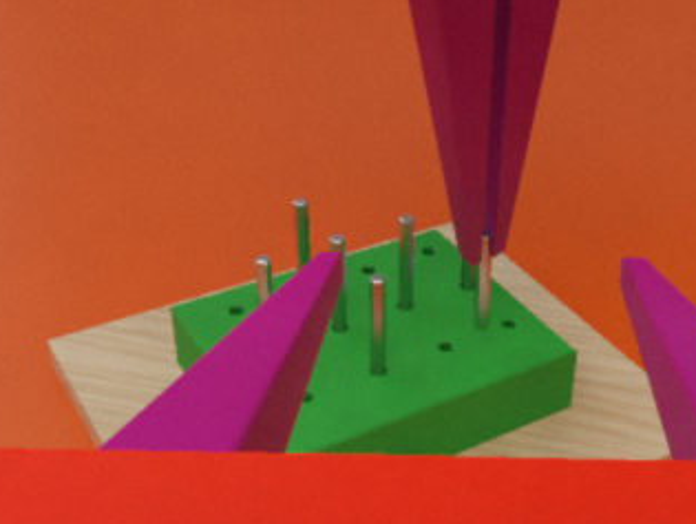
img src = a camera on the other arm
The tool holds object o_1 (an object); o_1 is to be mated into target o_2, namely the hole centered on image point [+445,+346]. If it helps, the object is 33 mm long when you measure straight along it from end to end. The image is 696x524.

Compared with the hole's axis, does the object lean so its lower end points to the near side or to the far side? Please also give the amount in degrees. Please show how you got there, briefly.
Lower end at (481, 325)
30 mm back along its center line: (483, 240)
If it were straight, that would be at (488, 224)
The difference has a component of 13.8 px to the near side
At about 2.19 px/mm, that's 13.8 / 2.19 = 6.3 mm
Its top leans asin(6.3 / 30) = 12° that way, so its lower end points to the far side
Final answer: Far side, 12 degrees
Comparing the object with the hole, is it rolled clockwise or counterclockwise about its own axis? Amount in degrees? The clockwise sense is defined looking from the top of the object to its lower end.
Hard to tell from this view: probably between 46 degrees clockwise and 9 degrees counterclockwise. A closer look or another angle would help.
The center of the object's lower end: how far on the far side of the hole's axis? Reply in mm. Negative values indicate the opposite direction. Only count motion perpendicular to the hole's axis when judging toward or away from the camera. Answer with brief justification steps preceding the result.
Lower end at (481, 325), hole at (445, 346)
Gap along the axis ≈ 8.4 mm
Pushed straight in, it lands at (480, 351)
Its miss has a component of 4.0 px to the near side
Scale that way ≈ 2.35 px/mm
Offset = 4.0 / 2.35 = 1.7 mm
Final answer: -1.7
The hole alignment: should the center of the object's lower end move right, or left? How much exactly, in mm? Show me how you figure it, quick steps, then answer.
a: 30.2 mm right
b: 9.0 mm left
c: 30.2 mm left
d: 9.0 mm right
Lower end at (481, 325), hole at (445, 346)
Gap along the axis ≈ 8.4 mm
Pushed straight in, it lands at (480, 351)
Its miss has a component of 34.6 px right
Scale that way ≈ 3.86 px/mm
Offset = 34.6 / 3.86 = 9.0 mm
Final answer: b
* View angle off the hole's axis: 53 degrees
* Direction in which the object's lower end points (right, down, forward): [-0.01, 0.70, 0.71]
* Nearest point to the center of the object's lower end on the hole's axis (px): (446, 320)
